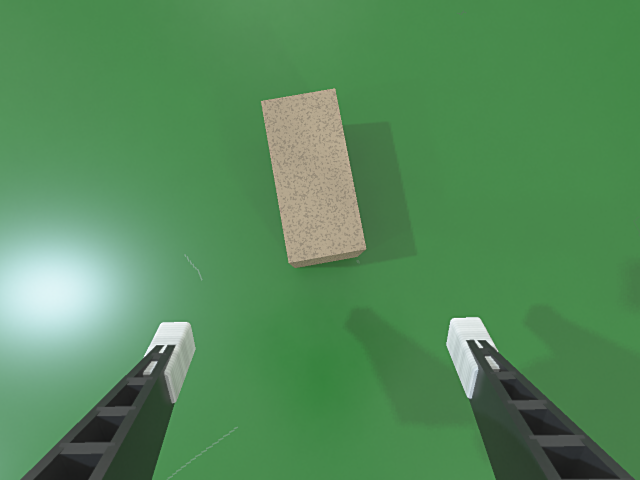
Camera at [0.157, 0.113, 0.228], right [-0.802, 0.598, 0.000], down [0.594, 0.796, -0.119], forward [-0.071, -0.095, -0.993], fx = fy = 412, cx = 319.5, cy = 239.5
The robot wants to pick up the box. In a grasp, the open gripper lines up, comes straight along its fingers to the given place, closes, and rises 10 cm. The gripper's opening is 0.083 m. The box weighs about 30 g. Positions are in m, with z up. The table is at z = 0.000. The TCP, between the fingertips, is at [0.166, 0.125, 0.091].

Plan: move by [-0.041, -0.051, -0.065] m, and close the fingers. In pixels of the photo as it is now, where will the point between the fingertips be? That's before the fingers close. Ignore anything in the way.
[324, 187]

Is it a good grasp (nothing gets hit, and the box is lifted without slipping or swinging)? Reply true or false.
true
